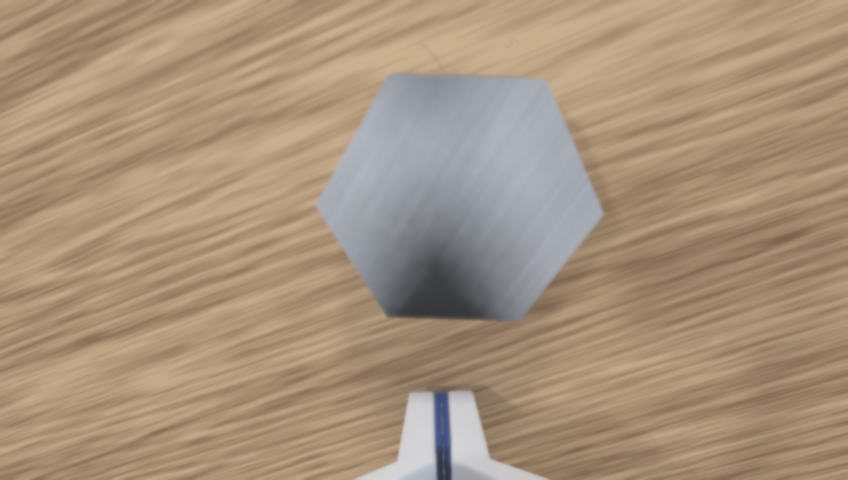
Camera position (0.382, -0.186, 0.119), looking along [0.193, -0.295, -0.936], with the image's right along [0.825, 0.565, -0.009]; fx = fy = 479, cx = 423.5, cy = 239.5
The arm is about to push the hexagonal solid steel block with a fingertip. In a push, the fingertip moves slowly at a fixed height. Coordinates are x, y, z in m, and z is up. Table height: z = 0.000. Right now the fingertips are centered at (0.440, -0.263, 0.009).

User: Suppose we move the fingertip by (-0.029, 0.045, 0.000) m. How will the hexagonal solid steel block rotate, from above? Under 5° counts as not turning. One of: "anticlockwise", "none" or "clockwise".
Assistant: none

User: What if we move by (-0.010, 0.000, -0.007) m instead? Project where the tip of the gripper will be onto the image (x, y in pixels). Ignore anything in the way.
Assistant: (413, 387)
